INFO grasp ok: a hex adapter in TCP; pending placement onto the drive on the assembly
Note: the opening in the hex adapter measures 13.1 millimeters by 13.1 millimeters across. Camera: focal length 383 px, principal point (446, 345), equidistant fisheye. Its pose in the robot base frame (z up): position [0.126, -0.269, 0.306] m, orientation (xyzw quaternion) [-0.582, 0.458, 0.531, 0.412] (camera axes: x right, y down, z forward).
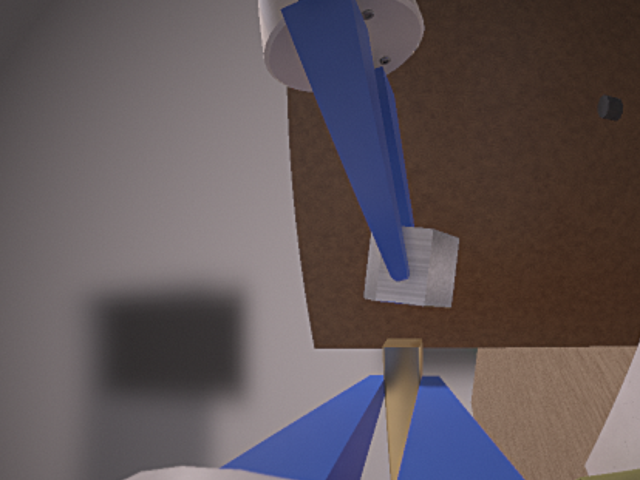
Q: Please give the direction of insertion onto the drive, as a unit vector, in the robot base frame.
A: [-1.00, 0.00, -0.02]
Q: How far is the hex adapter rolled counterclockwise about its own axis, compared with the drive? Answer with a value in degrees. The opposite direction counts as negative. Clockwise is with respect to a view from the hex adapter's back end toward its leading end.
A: -4
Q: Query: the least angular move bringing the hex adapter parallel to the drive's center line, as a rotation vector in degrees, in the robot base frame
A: [0, -7, -6]
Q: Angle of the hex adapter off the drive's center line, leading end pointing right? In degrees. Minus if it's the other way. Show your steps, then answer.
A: Leading end at (406, 302)
20 mm back along its center line: (413, 246)
If it were straight, that would be at (405, 245)
The difference has a component of 7.4 px right
At about 2.89 px/mm, that's 7.4 / 2.89 = 2.6 mm
Its back end leans asin(2.6 / 20) = 7° that way, so its leading end points left
Answer: -7
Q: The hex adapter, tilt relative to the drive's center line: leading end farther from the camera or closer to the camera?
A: Closer
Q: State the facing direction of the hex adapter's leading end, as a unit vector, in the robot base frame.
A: [-0.99, -0.10, 0.11]
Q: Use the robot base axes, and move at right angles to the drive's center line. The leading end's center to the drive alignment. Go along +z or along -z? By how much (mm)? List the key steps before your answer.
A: Move right ≈ -1.6 mm, along [0.02, 0.02, -1.00]
Move farther from the camera ≈ -4.7 mm, along [0.00, 1.00, 0.02]
z: -1.6 × -1.0 + -4.7 × 0.02 = 1.5 mm
Answer: 1.5 mm +z
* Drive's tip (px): (402, 342)
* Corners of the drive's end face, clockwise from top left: (387, 338), (422, 338), (420, 347), (381, 347)
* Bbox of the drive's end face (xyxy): [381, 338, 422, 347]
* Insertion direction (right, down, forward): [0.00, 0.97, 0.24]
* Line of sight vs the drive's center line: 77 degrees
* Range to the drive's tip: 13.2 cm
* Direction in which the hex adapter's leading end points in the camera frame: [-0.12, 0.98, 0.13]
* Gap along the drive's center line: 13.2 mm
